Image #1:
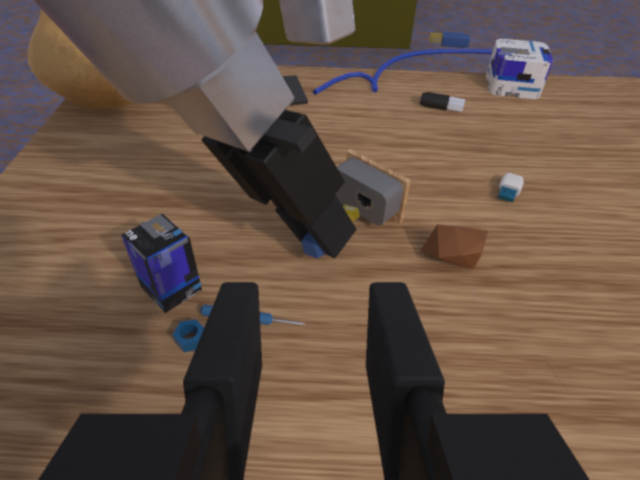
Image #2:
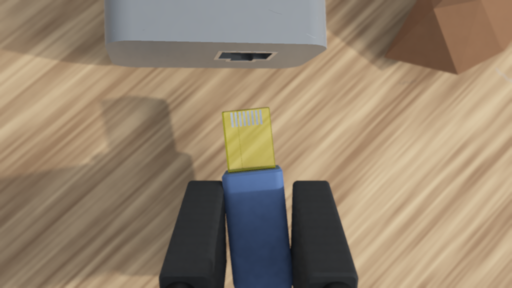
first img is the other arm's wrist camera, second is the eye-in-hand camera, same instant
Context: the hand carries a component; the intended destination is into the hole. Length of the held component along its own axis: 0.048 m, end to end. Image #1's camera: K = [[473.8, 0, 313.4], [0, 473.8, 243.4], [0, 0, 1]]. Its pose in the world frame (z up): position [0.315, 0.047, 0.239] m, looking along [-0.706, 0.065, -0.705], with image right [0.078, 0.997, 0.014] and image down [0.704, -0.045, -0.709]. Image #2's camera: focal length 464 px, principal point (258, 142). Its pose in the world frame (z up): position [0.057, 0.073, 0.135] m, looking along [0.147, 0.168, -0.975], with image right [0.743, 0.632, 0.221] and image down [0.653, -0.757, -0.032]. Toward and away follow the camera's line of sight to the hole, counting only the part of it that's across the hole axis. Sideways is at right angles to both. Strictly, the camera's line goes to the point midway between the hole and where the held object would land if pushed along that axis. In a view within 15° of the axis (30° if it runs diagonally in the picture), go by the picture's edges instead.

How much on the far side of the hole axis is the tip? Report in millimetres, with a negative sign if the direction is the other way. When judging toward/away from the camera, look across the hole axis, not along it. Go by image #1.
+1.2
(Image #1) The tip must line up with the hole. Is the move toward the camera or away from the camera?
toward
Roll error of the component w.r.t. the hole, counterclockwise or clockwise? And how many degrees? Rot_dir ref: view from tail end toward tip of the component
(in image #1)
counterclockwise, 13°
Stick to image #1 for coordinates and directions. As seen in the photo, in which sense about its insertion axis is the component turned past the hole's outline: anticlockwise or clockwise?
anticlockwise
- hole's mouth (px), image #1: (364, 199)
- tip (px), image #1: (352, 210)
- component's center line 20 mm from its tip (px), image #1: (335, 226)
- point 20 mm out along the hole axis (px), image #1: (346, 213)
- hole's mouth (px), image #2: (245, 55)
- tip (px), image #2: (245, 109)
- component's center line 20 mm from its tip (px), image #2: (254, 189)
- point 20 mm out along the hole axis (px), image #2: (247, 137)
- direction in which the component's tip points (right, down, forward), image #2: [-0.10, -0.99, -0.04]
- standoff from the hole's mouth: 13.1 mm
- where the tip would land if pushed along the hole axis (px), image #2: (244, 57)
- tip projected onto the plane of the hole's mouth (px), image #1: (364, 201)
